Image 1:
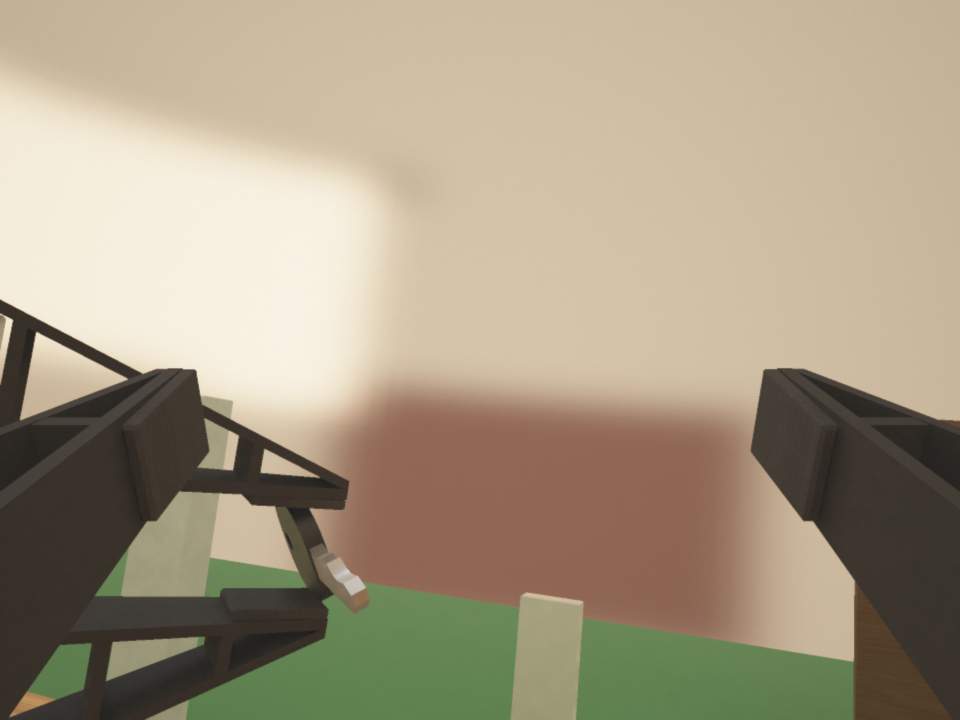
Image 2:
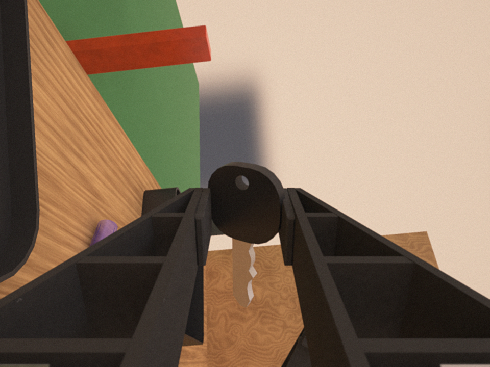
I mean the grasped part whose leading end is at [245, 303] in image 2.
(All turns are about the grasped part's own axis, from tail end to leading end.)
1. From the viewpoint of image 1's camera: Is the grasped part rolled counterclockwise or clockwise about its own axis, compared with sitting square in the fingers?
Counterclockwise
